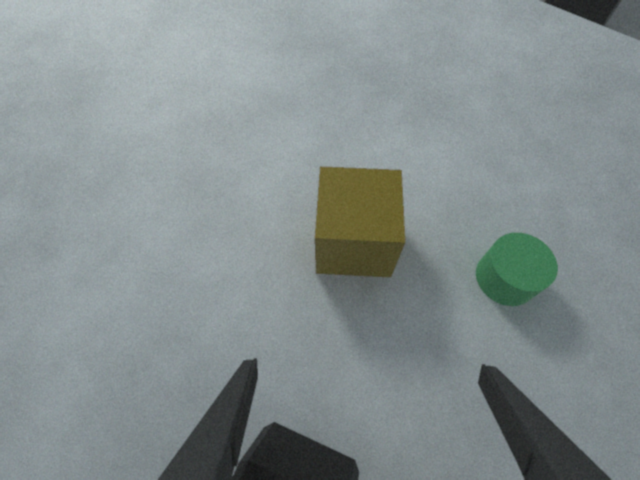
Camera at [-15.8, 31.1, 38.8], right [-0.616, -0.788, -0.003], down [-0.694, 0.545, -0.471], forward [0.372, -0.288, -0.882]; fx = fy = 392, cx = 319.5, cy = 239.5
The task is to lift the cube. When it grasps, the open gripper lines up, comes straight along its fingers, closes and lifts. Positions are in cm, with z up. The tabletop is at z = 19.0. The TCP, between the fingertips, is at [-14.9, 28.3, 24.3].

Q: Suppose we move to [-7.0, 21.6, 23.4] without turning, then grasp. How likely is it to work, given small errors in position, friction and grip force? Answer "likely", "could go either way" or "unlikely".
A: unlikely

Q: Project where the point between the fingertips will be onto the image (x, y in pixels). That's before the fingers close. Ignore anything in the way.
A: [362, 160]

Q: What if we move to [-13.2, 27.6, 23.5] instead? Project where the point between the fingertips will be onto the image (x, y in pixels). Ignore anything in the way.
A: [351, 329]

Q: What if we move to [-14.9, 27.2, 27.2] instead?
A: [404, 331]

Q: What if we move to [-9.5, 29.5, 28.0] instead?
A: [237, 235]
